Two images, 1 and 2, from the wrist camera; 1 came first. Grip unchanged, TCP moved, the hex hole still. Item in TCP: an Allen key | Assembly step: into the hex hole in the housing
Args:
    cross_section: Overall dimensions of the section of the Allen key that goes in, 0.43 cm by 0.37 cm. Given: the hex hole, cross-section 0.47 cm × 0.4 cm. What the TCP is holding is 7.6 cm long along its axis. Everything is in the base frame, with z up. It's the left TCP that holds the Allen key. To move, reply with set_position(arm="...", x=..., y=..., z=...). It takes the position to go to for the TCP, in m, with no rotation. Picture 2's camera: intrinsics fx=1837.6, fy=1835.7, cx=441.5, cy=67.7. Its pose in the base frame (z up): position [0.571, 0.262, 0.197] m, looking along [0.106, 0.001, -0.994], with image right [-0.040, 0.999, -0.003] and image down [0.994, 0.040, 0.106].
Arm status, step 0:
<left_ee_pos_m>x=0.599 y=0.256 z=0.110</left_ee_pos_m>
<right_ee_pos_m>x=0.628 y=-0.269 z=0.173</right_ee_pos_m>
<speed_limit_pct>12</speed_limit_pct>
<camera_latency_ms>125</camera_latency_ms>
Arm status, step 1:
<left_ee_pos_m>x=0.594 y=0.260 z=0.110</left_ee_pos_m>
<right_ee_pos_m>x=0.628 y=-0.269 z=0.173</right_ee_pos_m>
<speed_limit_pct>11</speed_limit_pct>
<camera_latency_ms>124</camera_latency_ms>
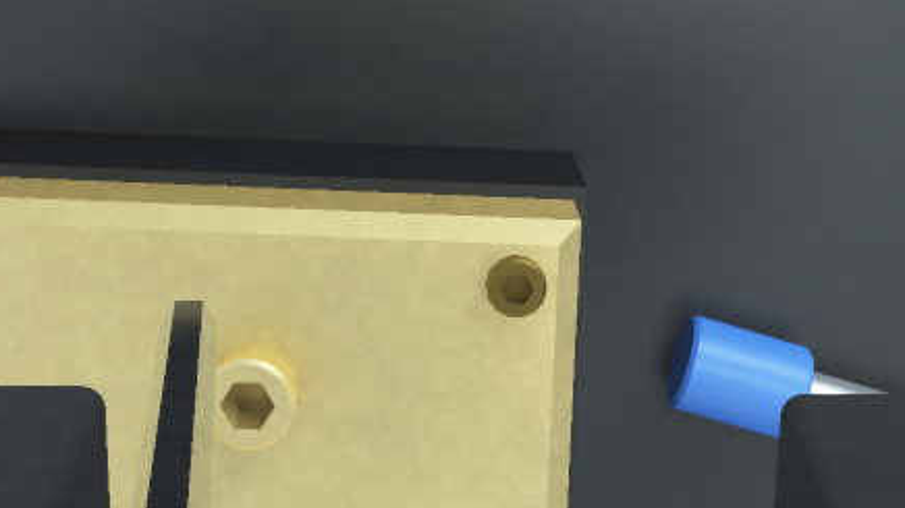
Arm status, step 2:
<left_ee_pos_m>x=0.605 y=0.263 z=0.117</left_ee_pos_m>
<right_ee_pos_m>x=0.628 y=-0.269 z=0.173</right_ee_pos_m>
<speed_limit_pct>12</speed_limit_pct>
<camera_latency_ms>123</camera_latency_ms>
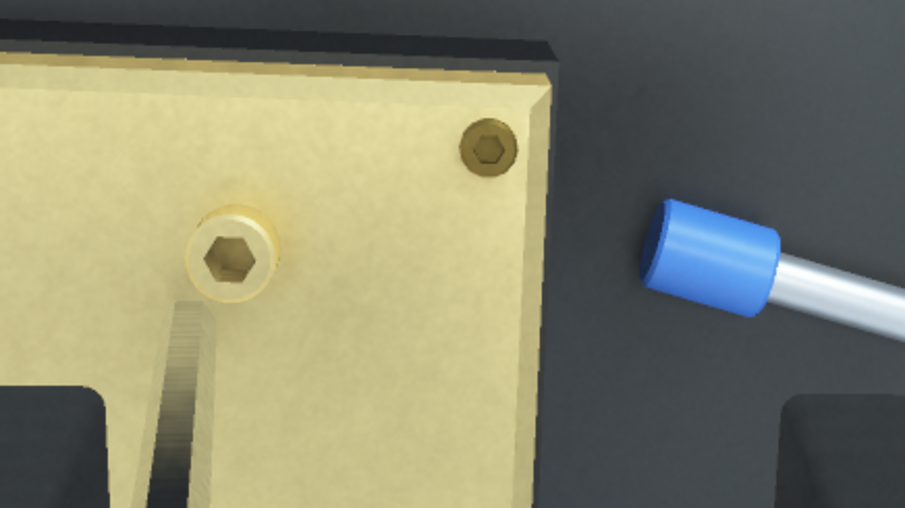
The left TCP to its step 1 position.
set_position(arm="left", x=0.594, y=0.260, z=0.110)
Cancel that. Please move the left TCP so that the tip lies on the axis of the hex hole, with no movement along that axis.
set_position(arm="left", x=0.604, y=0.264, z=0.117)
